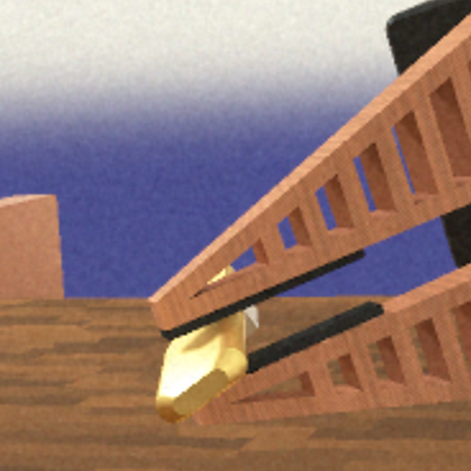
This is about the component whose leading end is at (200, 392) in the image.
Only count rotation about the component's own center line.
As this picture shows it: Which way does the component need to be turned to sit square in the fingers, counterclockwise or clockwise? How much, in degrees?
16.6° clockwise
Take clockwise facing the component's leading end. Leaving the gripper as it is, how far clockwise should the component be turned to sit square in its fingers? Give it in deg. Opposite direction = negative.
16.6
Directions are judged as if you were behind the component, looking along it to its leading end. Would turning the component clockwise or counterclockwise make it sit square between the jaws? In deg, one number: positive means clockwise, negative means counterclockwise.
-16.6
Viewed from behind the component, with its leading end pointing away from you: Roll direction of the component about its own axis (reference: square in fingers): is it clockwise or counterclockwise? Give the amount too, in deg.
16.6° clockwise
